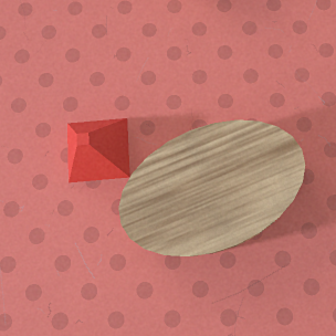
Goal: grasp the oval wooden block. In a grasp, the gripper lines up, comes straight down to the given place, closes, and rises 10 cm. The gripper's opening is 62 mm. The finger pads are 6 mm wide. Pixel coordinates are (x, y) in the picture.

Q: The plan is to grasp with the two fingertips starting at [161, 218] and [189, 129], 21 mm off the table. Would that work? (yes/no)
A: no
